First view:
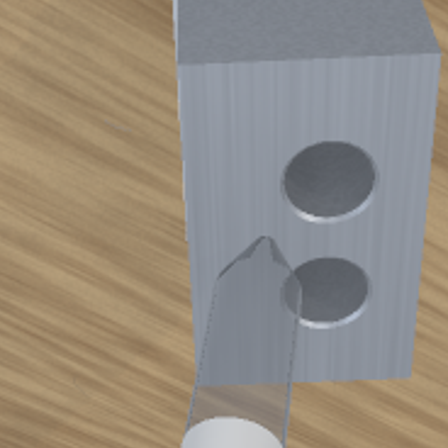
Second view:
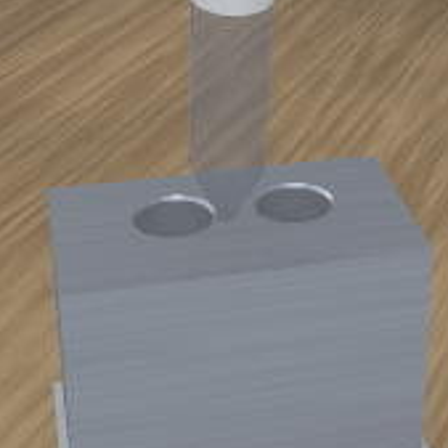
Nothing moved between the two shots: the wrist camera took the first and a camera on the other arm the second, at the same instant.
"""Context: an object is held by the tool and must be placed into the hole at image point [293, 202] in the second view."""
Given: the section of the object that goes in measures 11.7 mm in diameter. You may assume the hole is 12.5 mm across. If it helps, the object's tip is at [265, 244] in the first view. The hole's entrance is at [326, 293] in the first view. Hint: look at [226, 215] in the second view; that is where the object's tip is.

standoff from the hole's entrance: 4.2 mm
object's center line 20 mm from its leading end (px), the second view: [229, 108]
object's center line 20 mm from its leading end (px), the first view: [250, 340]
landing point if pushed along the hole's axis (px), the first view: [263, 226]
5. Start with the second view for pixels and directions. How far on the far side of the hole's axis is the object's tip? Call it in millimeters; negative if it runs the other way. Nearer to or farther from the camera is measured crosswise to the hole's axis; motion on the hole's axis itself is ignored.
-11.4
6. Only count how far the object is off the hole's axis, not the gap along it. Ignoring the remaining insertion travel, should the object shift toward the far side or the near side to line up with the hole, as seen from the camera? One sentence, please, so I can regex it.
It should shift toward the far side.
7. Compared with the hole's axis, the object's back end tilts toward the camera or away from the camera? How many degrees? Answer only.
8° toward
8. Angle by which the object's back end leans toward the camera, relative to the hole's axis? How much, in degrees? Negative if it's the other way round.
8
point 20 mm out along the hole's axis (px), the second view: [294, 92]
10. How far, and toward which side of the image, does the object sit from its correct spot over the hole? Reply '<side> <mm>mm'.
left 10.8mm
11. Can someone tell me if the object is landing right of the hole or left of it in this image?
It's landing left of it.
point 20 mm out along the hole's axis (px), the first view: [340, 387]
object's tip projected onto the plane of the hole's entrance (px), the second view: [226, 238]
